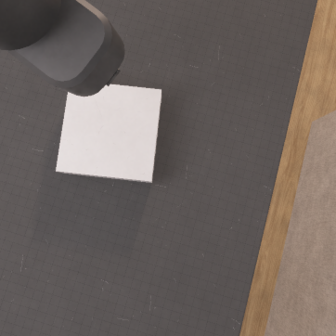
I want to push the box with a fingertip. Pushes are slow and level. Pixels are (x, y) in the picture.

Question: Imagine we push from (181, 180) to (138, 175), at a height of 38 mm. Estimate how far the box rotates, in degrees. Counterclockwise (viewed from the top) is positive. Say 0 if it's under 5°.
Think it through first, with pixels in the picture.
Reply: In the picture, it goes mostly left.
The center of mass is at (111, 132).
The push's line passes below the center of mass.
Pushing left, below the center of mass, turns it clockwise.
Answer: -13
